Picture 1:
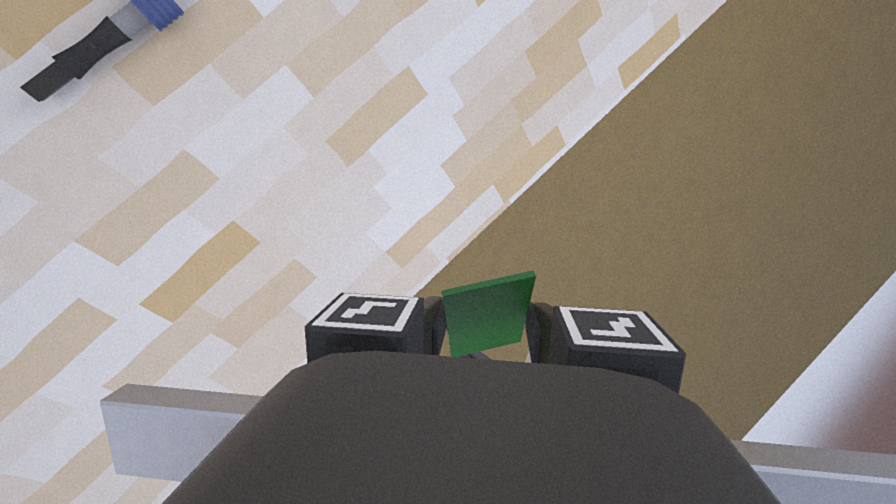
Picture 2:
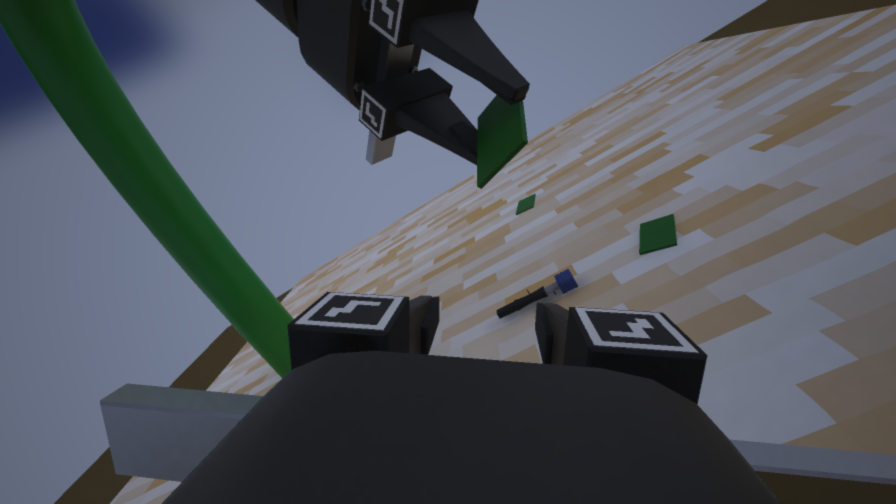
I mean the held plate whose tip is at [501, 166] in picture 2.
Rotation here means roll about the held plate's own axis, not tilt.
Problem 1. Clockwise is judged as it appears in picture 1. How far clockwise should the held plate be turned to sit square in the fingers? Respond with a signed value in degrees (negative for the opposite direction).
+18
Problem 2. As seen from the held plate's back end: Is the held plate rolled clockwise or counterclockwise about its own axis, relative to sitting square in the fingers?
Counterclockwise
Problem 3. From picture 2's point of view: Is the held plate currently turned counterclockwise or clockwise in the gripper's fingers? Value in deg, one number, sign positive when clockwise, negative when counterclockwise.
+18
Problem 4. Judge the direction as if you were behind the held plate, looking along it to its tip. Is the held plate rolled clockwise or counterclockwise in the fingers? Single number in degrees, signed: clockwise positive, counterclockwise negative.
-18
